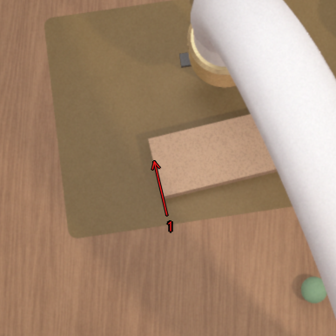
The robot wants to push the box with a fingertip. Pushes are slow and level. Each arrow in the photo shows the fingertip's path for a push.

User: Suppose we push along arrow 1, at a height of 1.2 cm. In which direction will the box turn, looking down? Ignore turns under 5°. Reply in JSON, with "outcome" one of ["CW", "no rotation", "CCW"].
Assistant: {"outcome": "CW"}
